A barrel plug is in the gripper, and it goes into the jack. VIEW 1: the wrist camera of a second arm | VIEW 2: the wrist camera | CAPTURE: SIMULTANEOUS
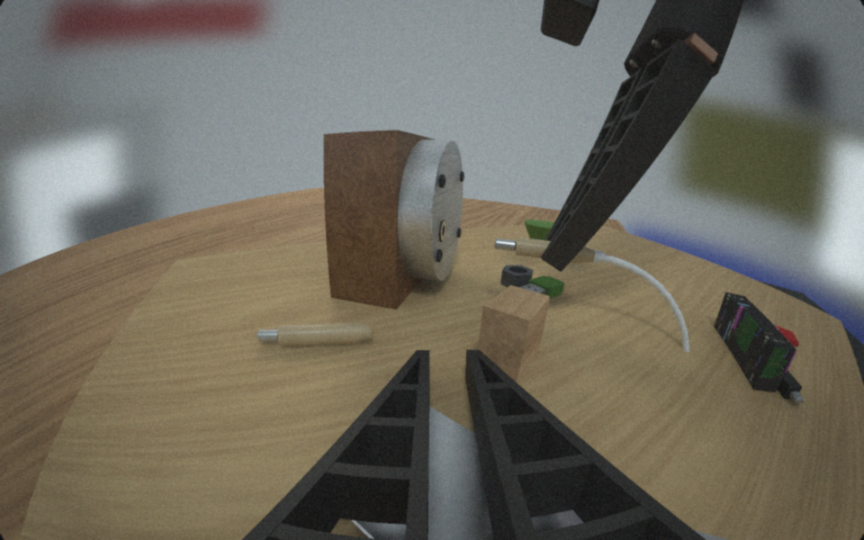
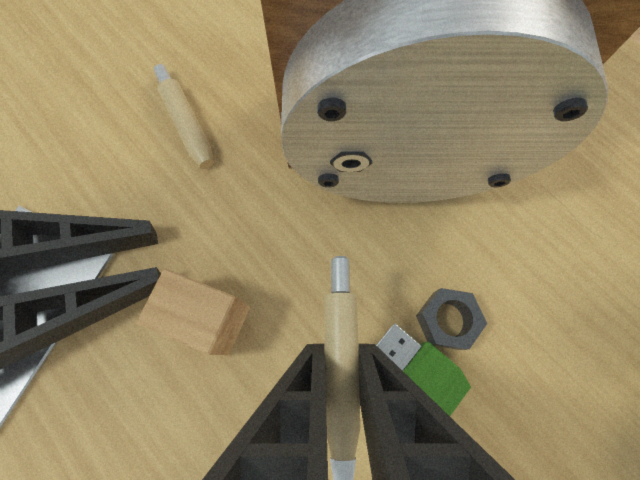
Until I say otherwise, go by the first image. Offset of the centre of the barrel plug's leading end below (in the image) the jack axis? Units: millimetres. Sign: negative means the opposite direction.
4

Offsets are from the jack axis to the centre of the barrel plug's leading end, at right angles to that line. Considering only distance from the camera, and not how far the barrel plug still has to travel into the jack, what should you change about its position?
Move it farther from the camera
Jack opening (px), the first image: [443, 230]
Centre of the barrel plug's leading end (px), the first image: [494, 243]
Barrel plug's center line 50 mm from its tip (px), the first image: [589, 255]
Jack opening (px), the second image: [351, 163]
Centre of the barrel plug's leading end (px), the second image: [340, 257]
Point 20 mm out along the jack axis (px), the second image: [352, 226]
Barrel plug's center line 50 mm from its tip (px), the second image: [342, 449]
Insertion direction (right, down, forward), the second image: [0.00, -0.96, 0.28]
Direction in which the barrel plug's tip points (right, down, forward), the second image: [0.00, -0.96, 0.28]
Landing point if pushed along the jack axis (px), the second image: [338, 168]
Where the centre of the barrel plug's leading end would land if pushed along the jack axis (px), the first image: [441, 237]
